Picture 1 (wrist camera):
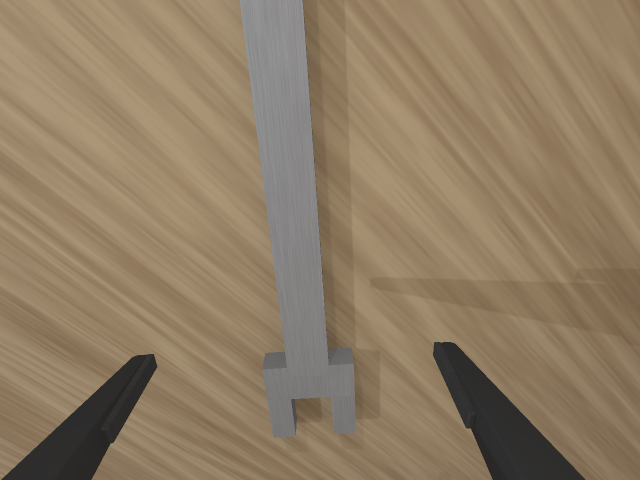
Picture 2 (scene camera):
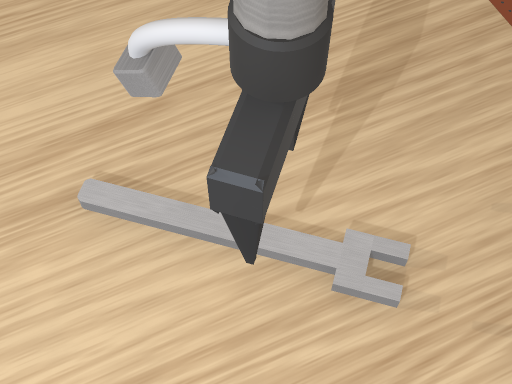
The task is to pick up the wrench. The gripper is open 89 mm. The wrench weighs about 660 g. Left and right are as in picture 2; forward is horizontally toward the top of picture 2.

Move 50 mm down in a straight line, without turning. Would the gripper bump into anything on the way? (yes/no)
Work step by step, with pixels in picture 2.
Path of the gripper's tip: (271, 201) to (270, 233)
Height above the table: 68 mm to 18 mm
Nothing is in the way.
Answer: no
